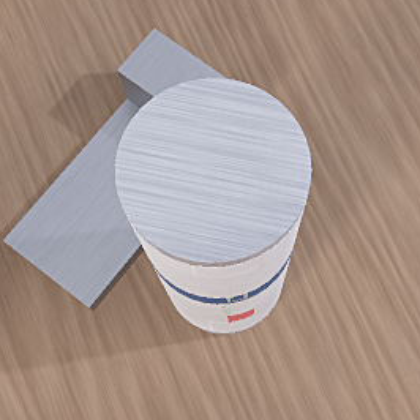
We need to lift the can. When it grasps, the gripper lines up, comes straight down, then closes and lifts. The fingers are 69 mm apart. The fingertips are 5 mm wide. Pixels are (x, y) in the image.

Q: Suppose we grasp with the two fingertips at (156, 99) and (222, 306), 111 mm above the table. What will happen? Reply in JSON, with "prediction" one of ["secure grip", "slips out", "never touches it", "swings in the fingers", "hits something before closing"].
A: {"prediction": "secure grip"}
